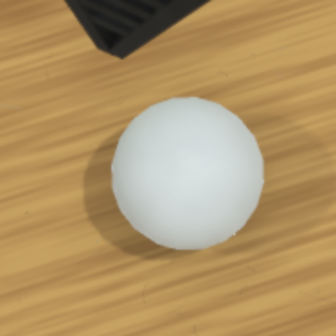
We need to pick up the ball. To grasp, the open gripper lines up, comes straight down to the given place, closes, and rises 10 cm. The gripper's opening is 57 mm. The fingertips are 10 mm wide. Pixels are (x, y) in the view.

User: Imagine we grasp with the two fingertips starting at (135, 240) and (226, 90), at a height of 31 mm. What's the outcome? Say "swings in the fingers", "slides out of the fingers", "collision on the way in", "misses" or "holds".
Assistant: holds
